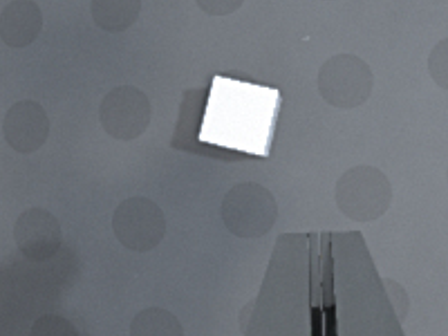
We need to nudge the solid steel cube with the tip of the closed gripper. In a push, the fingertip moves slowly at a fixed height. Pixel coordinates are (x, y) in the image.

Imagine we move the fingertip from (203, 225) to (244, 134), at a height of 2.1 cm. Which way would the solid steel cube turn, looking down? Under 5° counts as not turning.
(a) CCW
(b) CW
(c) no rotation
a
